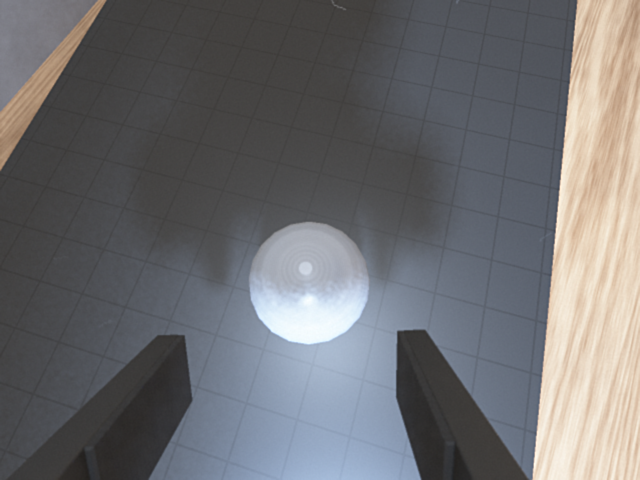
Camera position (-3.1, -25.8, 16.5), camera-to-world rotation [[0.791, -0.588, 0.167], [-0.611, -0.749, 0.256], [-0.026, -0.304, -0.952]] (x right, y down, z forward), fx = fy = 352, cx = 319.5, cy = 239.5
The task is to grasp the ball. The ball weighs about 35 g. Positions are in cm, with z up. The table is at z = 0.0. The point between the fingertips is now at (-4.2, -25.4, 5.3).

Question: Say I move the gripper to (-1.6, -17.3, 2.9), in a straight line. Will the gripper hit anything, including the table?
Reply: Yes.

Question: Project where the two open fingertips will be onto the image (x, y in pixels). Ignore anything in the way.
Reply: (165, 170) and (307, 166)

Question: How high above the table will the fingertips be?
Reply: 2.9 cm

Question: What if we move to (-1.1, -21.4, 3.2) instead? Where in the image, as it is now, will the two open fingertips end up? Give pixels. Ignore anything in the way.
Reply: (225, 232) and (379, 228)

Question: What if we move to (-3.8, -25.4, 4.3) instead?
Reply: (212, 359) and (400, 356)

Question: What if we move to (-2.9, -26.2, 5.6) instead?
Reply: (236, 364) and (449, 360)

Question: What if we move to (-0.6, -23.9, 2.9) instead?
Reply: (271, 273) and (430, 270)
